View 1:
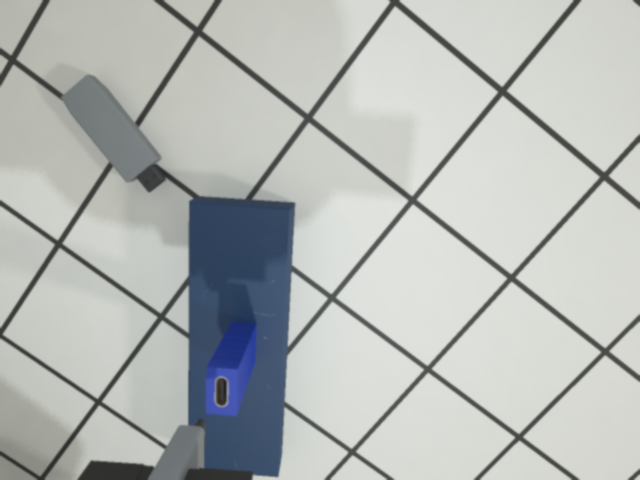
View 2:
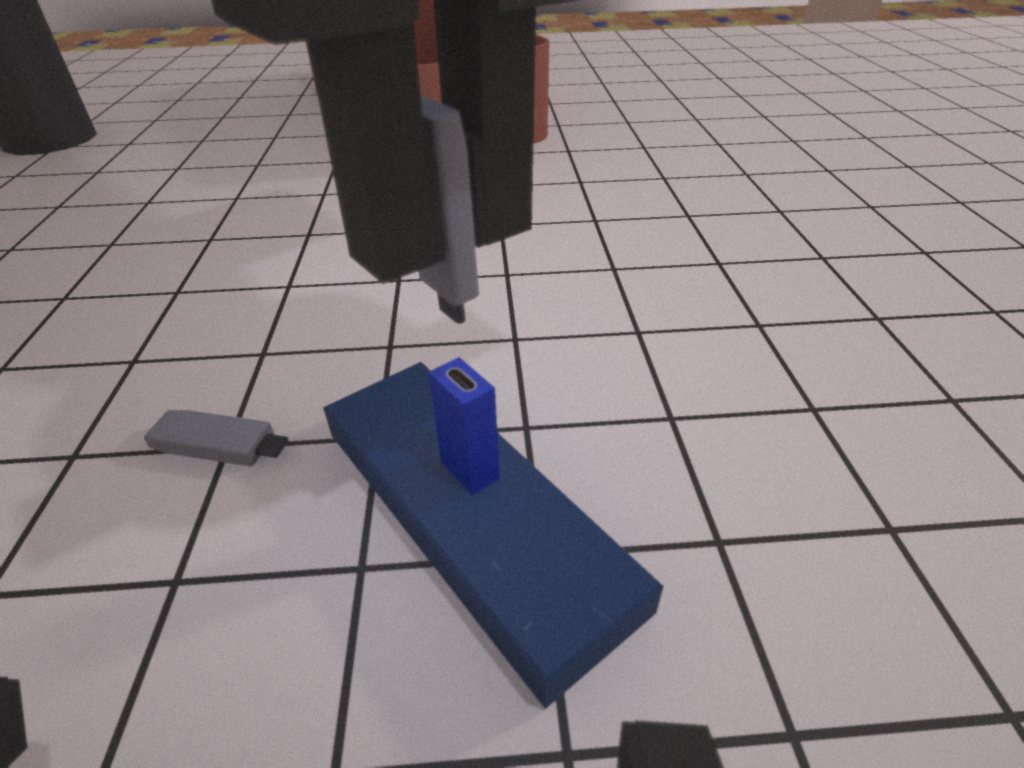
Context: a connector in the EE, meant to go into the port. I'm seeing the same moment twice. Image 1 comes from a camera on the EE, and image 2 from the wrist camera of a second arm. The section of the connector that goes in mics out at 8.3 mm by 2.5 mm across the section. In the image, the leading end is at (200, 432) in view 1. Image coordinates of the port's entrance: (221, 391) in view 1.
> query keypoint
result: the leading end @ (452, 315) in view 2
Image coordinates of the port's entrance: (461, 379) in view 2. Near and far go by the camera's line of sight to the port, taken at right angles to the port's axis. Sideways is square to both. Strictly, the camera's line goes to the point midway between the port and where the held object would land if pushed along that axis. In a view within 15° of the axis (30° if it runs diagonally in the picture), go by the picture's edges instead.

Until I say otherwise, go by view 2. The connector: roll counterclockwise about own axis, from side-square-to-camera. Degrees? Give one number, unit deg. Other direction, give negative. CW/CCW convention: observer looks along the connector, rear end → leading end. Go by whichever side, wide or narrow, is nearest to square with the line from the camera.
30
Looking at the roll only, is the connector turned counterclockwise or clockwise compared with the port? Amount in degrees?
0°
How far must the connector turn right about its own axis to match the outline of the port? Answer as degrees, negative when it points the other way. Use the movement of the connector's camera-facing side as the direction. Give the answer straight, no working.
0
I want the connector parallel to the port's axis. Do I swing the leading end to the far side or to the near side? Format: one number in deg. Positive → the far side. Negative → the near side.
-1
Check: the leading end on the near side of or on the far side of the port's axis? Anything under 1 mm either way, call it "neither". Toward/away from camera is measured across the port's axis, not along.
neither
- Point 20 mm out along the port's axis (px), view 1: (201, 436)
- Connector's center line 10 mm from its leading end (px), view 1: (187, 461)
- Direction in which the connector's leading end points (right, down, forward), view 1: [0.07, -0.20, 0.98]
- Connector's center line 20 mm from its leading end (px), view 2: (441, 230)
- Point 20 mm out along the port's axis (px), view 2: (454, 308)
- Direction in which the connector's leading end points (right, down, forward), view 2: [0.04, 0.74, 0.67]
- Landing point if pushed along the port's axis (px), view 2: (459, 380)
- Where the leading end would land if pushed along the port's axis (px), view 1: (219, 391)
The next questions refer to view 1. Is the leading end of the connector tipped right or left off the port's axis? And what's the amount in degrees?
1° right
